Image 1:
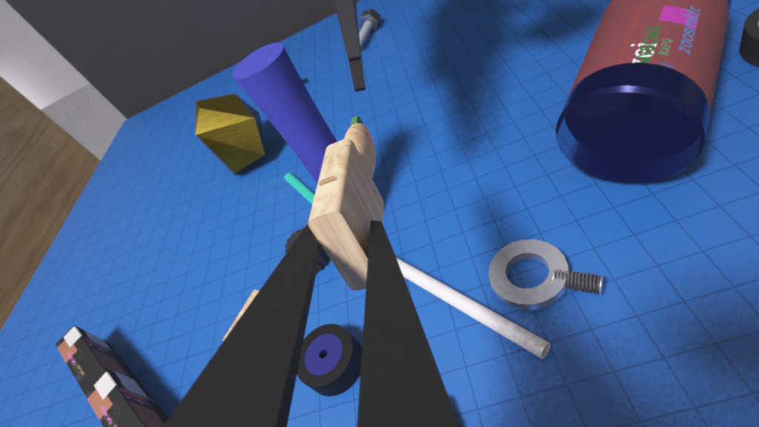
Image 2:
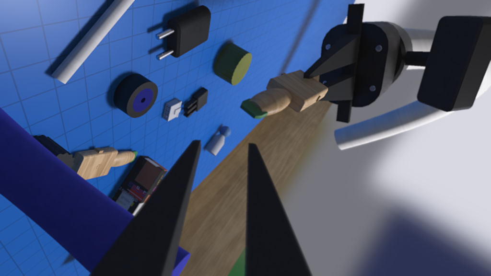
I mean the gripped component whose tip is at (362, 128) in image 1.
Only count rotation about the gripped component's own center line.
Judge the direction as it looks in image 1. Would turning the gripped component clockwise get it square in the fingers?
Yes

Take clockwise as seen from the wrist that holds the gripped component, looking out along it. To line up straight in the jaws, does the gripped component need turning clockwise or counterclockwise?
Clockwise

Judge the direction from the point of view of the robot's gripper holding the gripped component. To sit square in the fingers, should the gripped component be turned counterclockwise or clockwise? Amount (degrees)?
27° clockwise
